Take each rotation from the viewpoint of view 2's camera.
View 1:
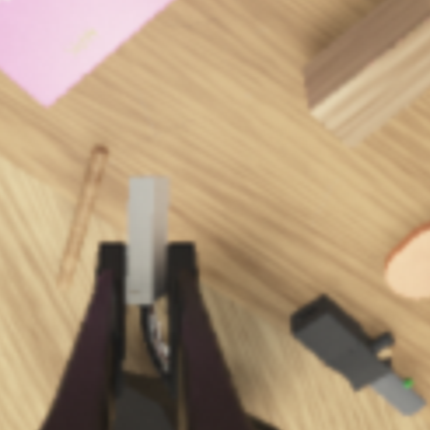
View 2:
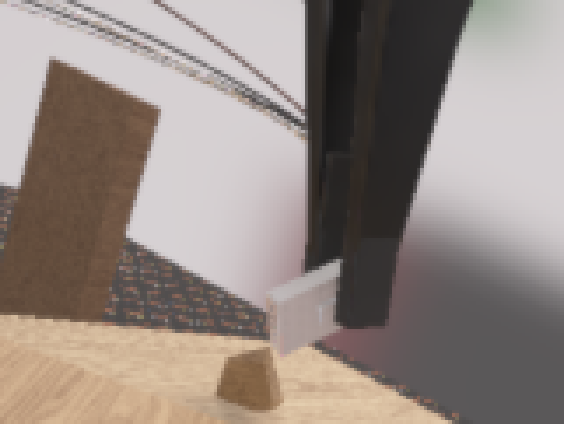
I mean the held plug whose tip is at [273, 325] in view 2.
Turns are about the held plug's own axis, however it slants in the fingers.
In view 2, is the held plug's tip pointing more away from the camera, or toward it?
Toward
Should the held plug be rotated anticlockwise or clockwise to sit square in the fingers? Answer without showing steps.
Anticlockwise
